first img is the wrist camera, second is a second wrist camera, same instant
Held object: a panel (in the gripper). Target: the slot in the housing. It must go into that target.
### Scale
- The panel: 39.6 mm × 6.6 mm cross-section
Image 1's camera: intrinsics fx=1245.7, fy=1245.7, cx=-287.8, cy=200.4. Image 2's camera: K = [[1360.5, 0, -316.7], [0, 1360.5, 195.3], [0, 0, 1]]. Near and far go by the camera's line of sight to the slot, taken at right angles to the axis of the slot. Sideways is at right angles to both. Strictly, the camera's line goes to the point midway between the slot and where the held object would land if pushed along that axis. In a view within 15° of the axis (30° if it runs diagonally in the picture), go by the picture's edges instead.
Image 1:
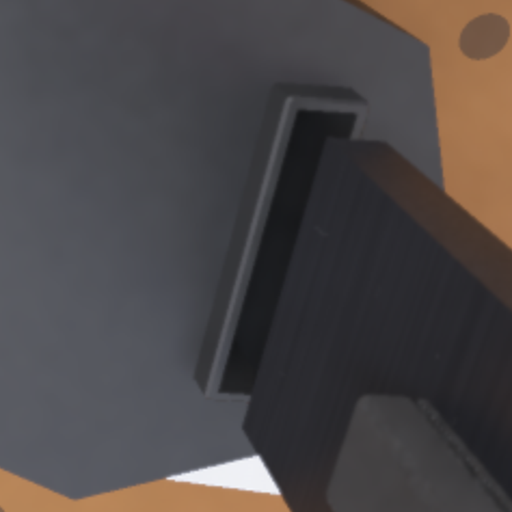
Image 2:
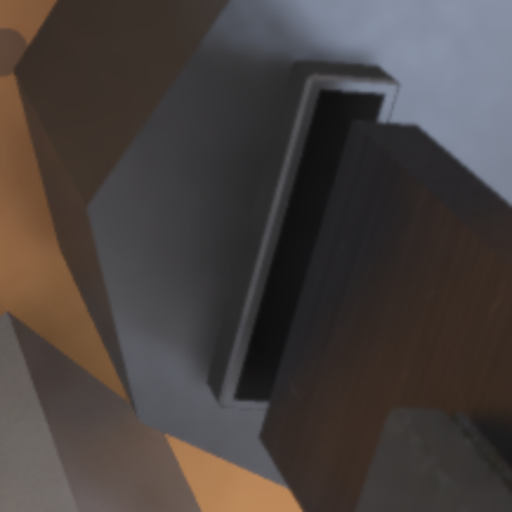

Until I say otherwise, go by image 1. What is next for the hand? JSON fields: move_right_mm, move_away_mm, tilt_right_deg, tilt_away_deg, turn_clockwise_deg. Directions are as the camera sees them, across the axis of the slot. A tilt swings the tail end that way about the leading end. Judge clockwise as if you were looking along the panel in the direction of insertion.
{"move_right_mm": 0.0, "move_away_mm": 0.0, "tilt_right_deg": 0, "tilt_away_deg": 0, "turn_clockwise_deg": 0}

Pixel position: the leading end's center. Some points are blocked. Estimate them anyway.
(308, 292)

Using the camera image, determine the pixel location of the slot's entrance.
(283, 260)

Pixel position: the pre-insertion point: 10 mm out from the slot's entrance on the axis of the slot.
(316, 301)

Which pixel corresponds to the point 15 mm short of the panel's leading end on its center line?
(363, 360)

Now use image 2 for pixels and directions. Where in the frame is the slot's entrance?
(305, 255)

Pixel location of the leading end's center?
(332, 289)

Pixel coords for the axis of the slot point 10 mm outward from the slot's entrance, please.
(340, 299)

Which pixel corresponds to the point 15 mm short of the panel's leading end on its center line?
(393, 364)

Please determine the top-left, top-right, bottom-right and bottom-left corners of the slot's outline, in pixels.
(319, 88), (386, 93), (292, 404), (232, 400)

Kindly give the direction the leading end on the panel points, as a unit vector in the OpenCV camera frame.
[0.03, -0.44, 0.90]

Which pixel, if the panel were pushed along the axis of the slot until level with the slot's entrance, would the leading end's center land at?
(305, 255)

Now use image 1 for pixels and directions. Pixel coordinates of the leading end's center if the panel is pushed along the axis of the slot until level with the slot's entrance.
(283, 260)

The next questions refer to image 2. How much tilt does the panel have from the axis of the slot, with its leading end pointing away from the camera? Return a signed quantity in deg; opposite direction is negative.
0
